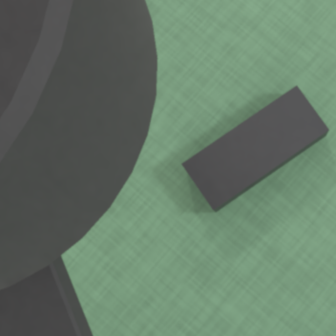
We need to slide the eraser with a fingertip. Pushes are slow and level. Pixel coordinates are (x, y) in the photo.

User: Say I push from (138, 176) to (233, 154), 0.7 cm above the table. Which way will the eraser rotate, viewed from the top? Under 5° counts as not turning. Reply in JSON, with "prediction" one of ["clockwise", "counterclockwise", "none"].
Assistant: {"prediction": "none"}
